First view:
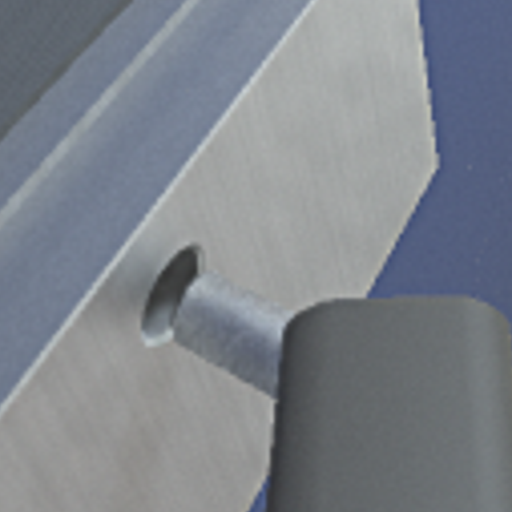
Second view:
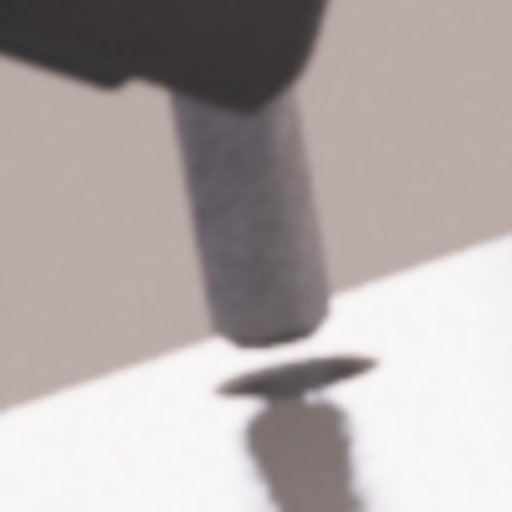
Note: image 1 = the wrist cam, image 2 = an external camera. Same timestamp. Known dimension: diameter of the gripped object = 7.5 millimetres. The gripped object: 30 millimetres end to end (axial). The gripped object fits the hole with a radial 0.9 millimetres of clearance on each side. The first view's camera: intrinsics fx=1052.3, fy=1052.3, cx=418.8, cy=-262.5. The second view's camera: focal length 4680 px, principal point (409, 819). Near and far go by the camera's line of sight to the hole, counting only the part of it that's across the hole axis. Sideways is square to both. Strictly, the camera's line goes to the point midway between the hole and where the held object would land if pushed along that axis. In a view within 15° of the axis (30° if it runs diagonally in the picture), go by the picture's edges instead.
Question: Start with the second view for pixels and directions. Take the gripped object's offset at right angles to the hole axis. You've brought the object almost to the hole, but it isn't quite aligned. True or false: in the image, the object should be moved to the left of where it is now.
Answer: False
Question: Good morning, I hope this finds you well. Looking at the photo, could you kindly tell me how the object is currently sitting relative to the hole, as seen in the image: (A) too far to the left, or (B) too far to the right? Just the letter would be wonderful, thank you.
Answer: A
